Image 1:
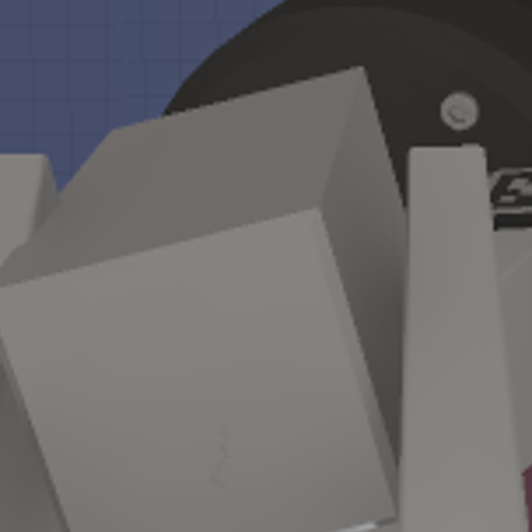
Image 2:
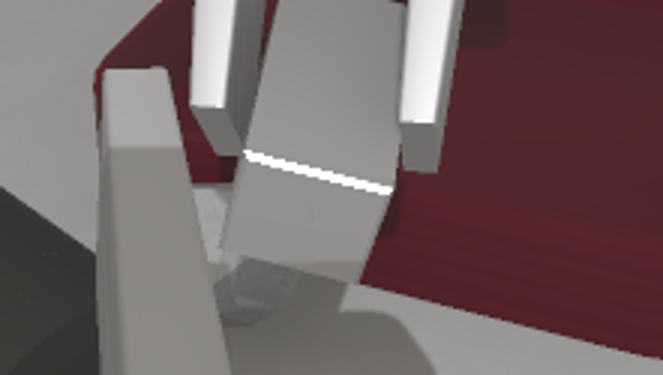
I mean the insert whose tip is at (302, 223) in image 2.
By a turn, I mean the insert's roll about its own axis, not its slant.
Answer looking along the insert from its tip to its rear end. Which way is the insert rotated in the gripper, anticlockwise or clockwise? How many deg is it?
clockwise, 14°
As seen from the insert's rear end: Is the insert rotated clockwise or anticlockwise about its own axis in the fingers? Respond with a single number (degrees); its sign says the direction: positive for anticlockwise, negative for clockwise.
14
